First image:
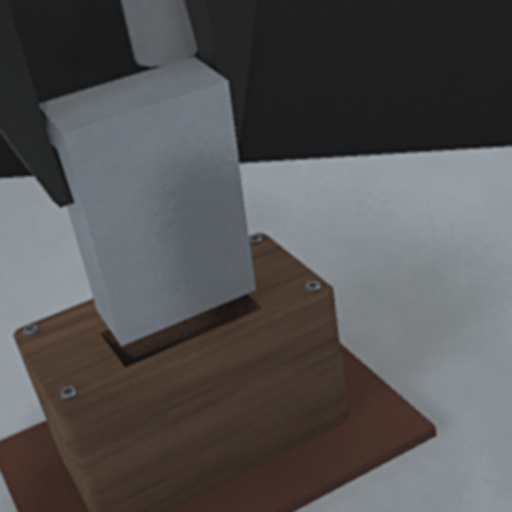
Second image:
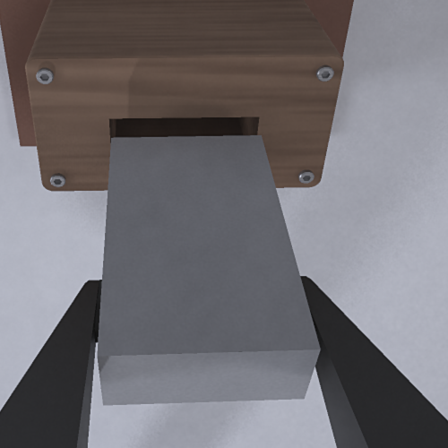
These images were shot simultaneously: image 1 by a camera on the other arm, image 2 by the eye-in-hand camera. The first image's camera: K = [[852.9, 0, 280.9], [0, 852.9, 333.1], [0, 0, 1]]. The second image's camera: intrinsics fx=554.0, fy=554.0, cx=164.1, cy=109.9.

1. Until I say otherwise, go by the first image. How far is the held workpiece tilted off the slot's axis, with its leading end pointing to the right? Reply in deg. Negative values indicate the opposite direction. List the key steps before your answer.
Leading end at (176,300)
50 mm back along its center line: (144,147)
If it were straight, that would be at (137,142)
The difference has a component of 5.6 px to the right
At about 3.89 px/mm, that's 5.6 / 3.89 = 1.4 mm
Its rear end leans asin(1.4 / 50) = 2° that way, so its leading end points to the left
So: -2
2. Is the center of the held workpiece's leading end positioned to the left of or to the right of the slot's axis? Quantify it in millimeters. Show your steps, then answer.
Leading end at (176,300), slot at (181,320)
Gap along the axis ≈ 7.5 mm
Pushed straight in, it lands at (181,320)
Its miss has a component of 0.5 px to the right
Scale that way ≈ 3.35 px/mm
Offset = 0.5 / 3.35 = 0.1 mm
So: right, 0.1 mm
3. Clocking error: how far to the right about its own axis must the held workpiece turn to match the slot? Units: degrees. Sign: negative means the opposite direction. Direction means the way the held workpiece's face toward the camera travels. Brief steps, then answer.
Across its leading end, its midline runs from (108,327) to (240,274)
Matched to the slot, that would run from (108,327) to (240,274)
So it's rolled about 0°
So: 0
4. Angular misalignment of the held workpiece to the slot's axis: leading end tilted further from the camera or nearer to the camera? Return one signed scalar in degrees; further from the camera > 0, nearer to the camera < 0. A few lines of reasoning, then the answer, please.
If it were straight, the held workpiece would be seen about 57° from end-on
It's seen about 53° from end-on
Its rear end leans 57 - 53 = 4° nearer to the camera, so its leading end points further from the camera
So: +4
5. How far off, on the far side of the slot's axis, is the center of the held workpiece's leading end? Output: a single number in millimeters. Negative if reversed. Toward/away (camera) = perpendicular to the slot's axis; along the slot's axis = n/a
0.0
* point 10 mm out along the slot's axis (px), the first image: (174,293)
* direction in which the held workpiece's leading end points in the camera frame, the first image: [0.09, 0.76, 0.65]
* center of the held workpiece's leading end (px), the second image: (185,161)
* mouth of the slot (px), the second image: (183,146)
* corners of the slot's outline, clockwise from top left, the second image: (109,118), (259,116), (252,173), (112,175)
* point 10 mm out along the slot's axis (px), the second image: (185,167)
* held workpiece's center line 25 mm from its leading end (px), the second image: (191,226)
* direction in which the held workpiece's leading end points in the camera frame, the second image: [-0.04, -0.60, 0.80]
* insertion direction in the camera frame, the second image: [-0.03, -0.53, 0.85]
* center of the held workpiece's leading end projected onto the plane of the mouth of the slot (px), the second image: (184,147)
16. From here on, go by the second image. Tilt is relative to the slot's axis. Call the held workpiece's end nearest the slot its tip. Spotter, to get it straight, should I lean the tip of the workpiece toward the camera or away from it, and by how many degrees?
Away from the camera, 5°
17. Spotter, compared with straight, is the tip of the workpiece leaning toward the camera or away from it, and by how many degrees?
Toward the camera, 5°
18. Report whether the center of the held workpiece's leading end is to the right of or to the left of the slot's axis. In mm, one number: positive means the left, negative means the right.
-0.1
